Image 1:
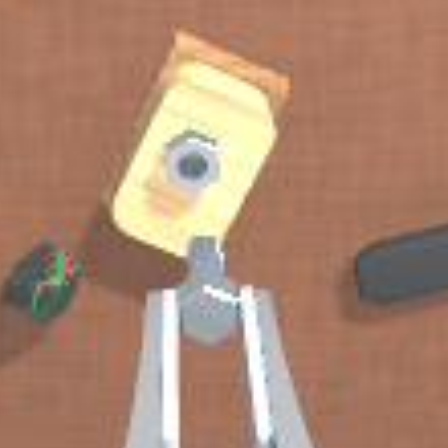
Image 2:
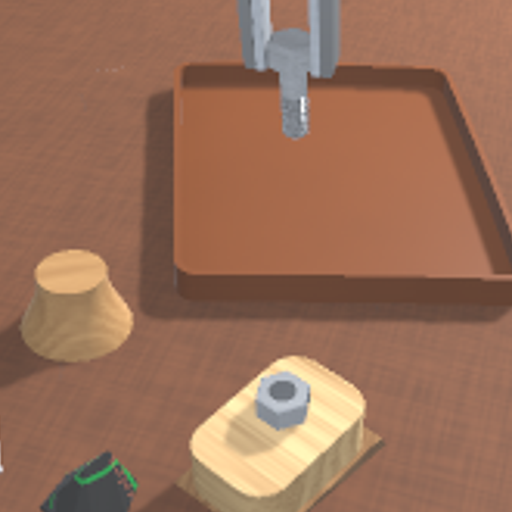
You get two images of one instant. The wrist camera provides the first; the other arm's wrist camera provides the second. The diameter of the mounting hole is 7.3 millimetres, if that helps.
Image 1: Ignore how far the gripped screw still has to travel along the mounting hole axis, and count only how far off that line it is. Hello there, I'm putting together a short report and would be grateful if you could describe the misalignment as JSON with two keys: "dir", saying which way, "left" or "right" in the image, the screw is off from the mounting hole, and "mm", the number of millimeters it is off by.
{"dir": "right", "mm": 1.6}
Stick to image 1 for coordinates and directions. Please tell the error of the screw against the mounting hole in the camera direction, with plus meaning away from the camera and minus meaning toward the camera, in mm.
-14.0 mm
